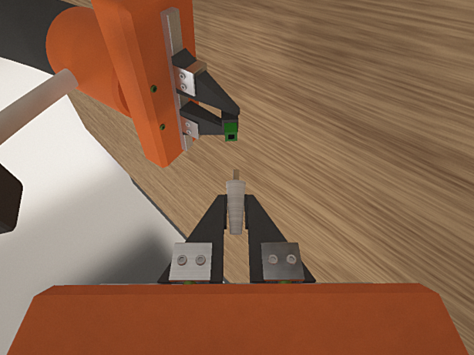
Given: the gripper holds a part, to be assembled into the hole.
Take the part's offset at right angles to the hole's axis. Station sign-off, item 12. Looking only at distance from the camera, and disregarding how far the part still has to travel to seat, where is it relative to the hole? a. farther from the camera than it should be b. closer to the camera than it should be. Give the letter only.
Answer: a
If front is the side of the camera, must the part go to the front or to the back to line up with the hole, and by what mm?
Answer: To the front, 2.7 mm.
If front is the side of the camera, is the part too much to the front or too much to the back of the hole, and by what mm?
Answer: Too much to the back, 2.7 mm.
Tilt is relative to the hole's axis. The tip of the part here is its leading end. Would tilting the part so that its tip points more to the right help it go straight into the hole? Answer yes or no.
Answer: no
